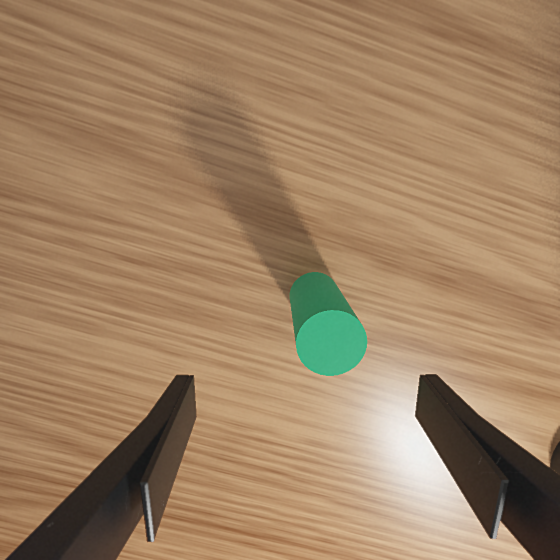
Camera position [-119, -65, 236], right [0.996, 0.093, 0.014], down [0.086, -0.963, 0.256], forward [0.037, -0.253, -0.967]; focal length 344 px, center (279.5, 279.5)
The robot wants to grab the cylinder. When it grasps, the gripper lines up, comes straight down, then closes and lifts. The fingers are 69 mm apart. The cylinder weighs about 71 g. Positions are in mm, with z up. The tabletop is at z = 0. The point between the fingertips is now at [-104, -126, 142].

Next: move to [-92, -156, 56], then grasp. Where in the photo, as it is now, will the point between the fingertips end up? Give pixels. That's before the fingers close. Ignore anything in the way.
[308, 355]

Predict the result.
It slips out as the fingers close.
